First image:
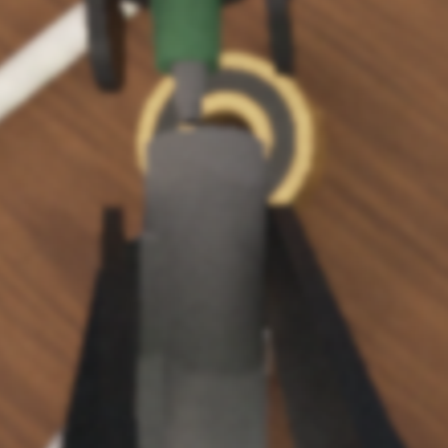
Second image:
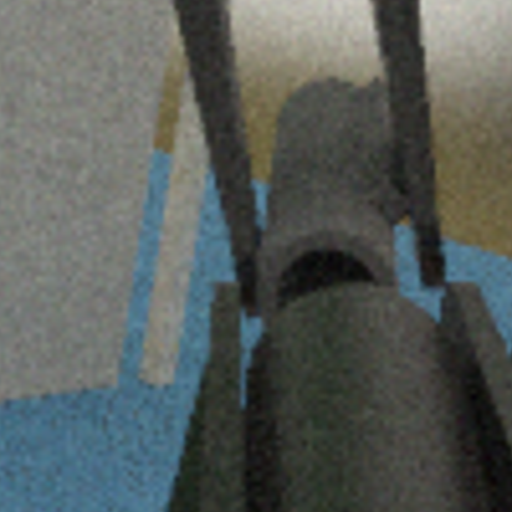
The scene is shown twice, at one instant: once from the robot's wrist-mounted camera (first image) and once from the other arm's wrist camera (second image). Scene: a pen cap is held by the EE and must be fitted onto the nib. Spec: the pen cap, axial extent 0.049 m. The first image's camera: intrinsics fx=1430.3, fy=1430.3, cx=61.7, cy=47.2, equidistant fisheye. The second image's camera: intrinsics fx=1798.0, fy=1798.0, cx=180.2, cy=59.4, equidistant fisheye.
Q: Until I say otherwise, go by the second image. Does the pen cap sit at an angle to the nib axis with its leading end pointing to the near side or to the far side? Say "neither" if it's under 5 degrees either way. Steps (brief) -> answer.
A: Leading end at (327, 296)
30 mm back along its center line: (329, 184)
If it were straight, that would be at (317, 178)
The difference has a component of 6.9 px to the far side
At about 10.02 px/mm, that's 6.9 / 10.02 = 0.7 mm
Its tail end leans asin(0.7 / 30) = 1° that way, so its leading end points to the near side
So: neither

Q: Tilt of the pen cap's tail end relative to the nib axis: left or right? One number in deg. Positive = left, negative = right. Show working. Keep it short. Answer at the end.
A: Leading end at (327, 296)
30 mm back along its center line: (329, 184)
If it were straight, that would be at (317, 178)
The difference has a component of 11.1 px right
At about 10.55 px/mm, that's 11.1 / 10.55 = 1.1 mm
Its tail end leans asin(1.1 / 30) = 2° that way, so its leading end points left
So: -2

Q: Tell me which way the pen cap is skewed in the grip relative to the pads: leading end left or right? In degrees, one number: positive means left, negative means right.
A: 3
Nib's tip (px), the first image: (190, 122)
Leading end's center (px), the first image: (205, 142)
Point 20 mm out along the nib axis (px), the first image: (196, 331)
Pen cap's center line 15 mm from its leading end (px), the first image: (204, 300)
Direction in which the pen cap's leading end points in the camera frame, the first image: [0.03, -0.95, 0.32]
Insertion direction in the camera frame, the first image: [0.00, -0.94, 0.35]
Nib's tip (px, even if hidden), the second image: (344, 306)
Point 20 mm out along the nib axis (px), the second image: (336, 220)
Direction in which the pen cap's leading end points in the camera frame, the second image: [-0.09, 0.23, -0.97]
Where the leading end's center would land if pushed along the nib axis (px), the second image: (327, 306)
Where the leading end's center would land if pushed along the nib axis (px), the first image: (204, 121)
